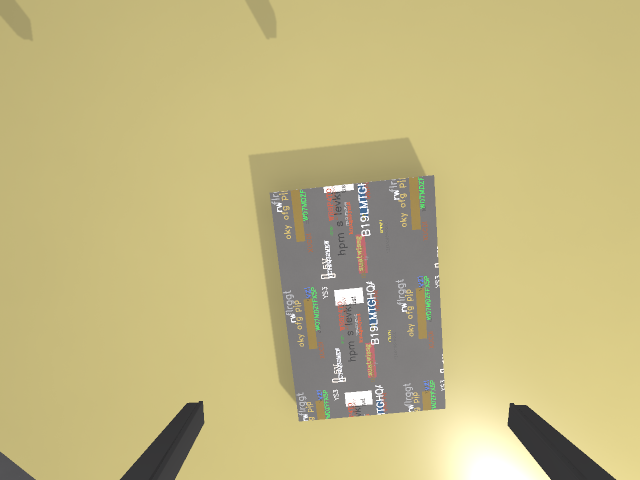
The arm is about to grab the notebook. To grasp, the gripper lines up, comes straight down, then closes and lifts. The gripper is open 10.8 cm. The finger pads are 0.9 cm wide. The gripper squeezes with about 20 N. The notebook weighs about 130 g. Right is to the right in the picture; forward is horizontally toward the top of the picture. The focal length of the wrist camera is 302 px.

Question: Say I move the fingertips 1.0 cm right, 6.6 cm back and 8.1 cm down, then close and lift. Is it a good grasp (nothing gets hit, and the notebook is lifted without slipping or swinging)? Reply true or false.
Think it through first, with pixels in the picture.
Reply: Open fingertips: (272, 415) and (438, 416)
Their height above the table: 0.6 cm
Way in: clear.
The fingers overlap it by 0.7 cm from their tips.
They only catch its edge, so the first finger pushes it aside.
Answer: false

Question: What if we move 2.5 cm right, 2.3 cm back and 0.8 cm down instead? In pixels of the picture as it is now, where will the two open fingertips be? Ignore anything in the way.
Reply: (277, 451) and (553, 453)

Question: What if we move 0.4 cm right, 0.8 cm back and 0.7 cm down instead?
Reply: (223, 417) and (505, 419)

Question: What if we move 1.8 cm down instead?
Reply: (221, 380) and (481, 382)
